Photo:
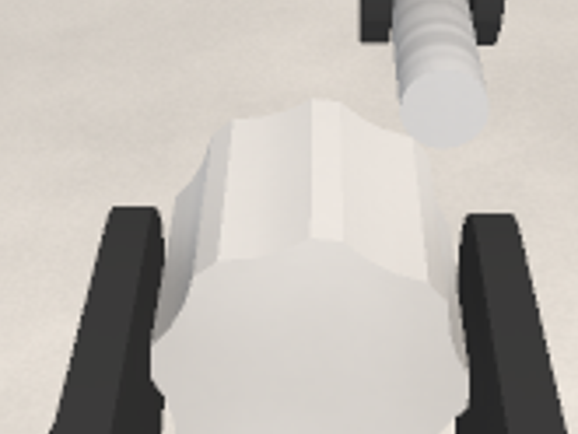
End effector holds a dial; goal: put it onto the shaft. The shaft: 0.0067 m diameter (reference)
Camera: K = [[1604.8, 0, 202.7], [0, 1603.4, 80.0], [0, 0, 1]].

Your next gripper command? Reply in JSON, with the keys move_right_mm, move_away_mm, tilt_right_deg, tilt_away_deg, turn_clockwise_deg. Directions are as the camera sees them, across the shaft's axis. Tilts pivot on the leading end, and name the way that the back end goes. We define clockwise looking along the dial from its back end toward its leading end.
{"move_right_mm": 10.0, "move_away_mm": 0.3, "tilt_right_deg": 0, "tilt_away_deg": 1, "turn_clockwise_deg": 0}
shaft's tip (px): (444, 109)
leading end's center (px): (310, 220)
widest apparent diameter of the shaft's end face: 90 px
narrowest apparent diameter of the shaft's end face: 78 px
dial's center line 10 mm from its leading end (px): (309, 301)
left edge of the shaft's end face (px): (399, 112)
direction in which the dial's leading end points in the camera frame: [0.07, -0.42, 0.90]
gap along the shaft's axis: 15.7 mm
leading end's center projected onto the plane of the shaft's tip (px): (312, 113)
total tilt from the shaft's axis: 1°
